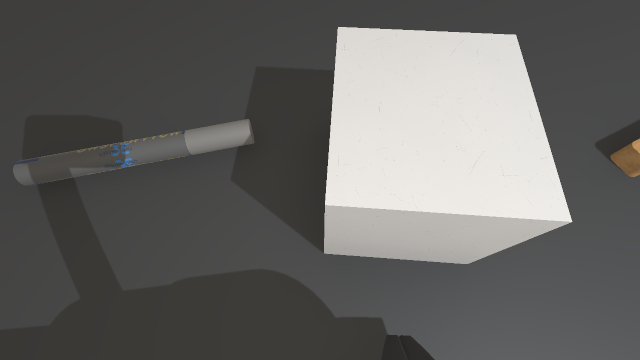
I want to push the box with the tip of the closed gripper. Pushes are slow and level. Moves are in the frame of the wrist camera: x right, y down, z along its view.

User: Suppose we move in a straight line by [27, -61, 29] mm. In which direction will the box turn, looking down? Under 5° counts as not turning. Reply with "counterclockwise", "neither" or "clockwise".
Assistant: counterclockwise

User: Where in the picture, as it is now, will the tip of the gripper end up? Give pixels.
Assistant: [432, 209]

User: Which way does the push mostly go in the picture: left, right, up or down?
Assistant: up
